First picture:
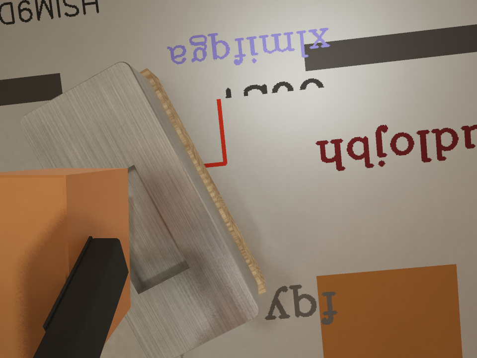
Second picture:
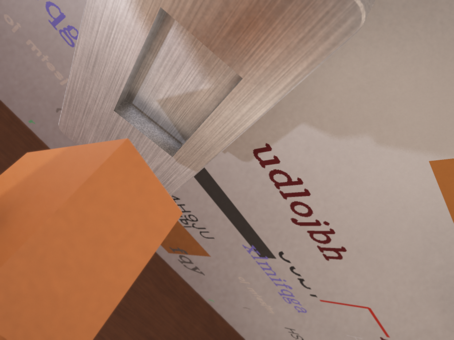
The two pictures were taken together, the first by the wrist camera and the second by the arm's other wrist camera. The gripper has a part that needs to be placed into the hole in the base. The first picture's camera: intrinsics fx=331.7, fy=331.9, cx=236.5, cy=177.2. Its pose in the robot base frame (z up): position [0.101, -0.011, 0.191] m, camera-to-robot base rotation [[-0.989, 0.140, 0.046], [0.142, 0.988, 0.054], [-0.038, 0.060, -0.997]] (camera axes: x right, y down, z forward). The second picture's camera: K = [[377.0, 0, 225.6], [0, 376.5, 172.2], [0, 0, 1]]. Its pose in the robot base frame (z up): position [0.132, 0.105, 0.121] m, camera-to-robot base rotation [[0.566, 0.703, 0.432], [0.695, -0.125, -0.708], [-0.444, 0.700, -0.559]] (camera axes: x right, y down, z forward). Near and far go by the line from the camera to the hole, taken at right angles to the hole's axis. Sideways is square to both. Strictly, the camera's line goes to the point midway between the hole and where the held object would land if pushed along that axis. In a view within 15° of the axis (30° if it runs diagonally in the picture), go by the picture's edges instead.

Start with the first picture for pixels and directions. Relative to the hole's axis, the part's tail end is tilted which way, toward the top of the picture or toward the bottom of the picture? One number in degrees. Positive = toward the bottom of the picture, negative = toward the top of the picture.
1
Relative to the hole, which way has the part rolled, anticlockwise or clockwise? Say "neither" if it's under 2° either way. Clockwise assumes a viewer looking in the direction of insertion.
clockwise
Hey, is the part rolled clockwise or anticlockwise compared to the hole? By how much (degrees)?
28° clockwise
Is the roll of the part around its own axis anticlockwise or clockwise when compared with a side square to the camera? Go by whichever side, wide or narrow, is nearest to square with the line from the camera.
clockwise
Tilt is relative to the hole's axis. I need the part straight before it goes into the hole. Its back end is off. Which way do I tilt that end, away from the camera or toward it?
Away from the camera.
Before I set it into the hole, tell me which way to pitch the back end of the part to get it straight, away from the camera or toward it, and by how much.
Away from the camera by 2°
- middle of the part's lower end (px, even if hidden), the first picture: [95, 238]
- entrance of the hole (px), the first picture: [136, 230]
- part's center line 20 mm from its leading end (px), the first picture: [66, 255]
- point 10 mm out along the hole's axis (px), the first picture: [127, 235]
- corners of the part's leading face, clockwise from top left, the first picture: [61, 169], [126, 169], [129, 305], [66, 305]
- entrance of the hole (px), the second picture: [167, 97]
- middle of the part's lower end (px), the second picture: [98, 178]
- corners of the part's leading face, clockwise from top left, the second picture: [30, 152], [128, 138], [181, 210], [79, 205]
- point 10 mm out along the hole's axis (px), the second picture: [149, 117]
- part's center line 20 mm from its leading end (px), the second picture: [43, 236]
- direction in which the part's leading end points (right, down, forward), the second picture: [0.46, -0.67, 0.58]
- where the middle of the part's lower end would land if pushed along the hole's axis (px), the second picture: [163, 106]
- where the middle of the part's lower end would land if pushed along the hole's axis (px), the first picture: [129, 220]
